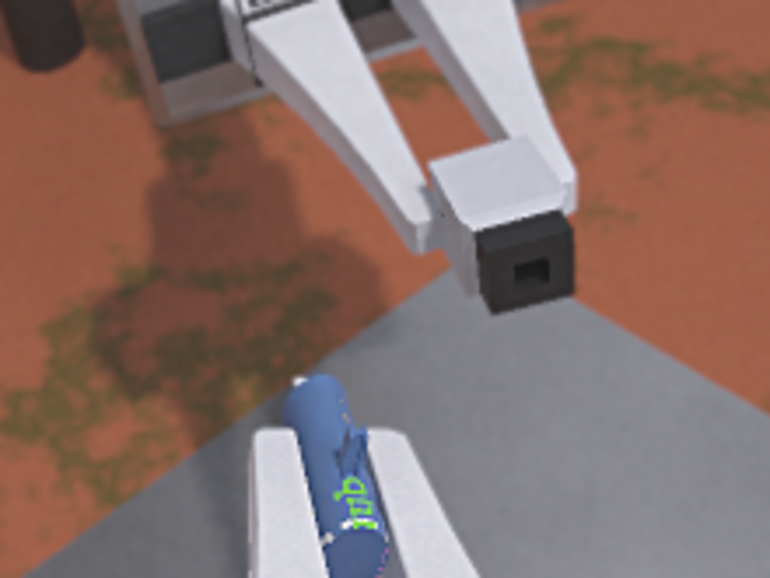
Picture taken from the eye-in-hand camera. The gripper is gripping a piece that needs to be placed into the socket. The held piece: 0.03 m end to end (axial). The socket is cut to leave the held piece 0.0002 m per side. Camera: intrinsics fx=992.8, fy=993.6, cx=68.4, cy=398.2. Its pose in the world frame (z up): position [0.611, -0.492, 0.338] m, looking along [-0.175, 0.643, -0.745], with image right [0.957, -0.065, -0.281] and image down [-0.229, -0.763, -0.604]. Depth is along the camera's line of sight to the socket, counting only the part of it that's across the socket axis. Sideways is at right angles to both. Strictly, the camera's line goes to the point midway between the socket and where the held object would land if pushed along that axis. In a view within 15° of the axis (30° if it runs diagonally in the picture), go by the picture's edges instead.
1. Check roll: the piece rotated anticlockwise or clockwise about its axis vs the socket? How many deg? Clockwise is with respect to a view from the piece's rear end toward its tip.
Can't tell exactly from this view: somewhere between 46 deg clockwise and 11 deg clockwise. I'd look again from closer, or from another side.
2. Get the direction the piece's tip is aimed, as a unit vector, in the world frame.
[0.03, 0.99, -0.17]
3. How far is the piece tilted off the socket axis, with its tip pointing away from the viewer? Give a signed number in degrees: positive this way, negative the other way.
0
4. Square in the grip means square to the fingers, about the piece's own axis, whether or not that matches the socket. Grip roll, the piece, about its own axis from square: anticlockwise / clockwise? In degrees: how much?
Can't tell exactly from this view: somewhere between 6 deg clockwise and 29 deg anticlockwise. I'd look again from closer, or from another side.
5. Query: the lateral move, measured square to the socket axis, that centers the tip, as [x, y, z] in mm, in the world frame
[33.4, -1.1, 0.3]
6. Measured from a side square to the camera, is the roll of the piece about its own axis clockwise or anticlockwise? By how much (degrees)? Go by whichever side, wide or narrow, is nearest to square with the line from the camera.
Hard to tell from this view: probably between 48 deg clockwise and 13 deg clockwise. I'd look again from closer, or from another side.
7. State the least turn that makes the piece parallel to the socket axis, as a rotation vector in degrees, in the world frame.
[0, 0, 0]
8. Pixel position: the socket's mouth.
[531, 274]
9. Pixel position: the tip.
[308, 389]
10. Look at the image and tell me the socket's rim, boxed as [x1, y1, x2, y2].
[513, 256, 549, 291]
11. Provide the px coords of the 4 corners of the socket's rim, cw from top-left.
[513, 265], [548, 256], [549, 282], [515, 291]
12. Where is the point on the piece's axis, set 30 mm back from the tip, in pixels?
[352, 562]
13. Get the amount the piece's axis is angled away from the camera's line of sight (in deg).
42 deg
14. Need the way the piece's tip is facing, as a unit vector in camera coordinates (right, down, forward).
[0.01, -0.66, 0.75]
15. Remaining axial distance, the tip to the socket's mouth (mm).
14 mm
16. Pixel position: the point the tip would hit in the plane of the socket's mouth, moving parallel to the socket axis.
[292, 327]
